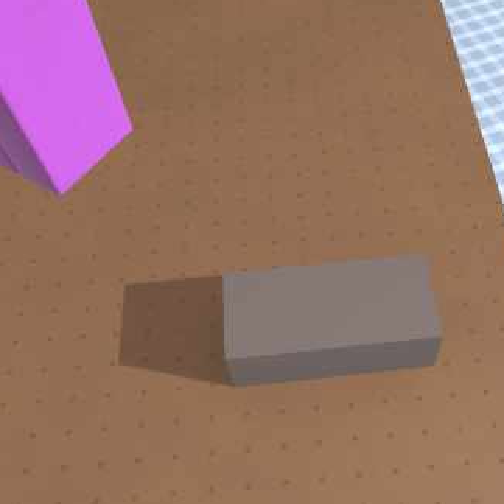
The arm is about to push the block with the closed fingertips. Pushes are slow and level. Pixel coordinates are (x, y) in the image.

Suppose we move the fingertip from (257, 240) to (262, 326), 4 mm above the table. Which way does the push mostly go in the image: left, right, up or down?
down

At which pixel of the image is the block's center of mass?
(330, 320)

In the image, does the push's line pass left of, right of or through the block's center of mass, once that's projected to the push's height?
Left of it

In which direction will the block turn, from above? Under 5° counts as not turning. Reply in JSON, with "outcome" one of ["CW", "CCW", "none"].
{"outcome": "CCW"}
